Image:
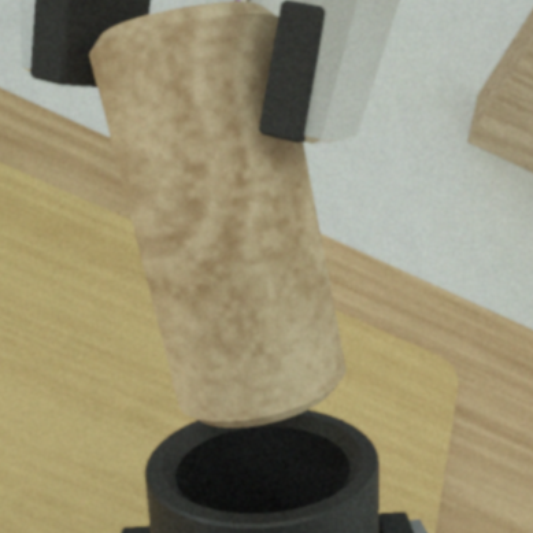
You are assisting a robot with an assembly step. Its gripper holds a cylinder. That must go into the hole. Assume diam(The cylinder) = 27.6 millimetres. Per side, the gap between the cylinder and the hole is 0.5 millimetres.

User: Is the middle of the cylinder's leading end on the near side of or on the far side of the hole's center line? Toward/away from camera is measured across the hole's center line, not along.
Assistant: Far side
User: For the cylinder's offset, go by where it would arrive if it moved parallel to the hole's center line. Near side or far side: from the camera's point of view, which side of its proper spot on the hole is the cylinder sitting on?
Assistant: Far side
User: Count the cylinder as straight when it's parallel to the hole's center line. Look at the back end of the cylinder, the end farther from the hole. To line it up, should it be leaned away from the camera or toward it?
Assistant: Toward it
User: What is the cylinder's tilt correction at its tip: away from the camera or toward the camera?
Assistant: The tip needs 2° away from the camera.
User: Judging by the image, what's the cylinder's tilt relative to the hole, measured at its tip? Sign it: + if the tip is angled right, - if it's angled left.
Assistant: 9°
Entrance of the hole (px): x=262, y=455
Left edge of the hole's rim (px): x=175, y=460
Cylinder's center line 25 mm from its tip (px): x=231, y=245
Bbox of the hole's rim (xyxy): [175, 417, 349, 505]
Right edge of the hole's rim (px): x=348, y=450
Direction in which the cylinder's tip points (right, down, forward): [0.19, 0.95, 0.23]
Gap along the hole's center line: 10.0 mm
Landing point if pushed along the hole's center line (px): x=267, y=448
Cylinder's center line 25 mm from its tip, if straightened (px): x=258, y=243
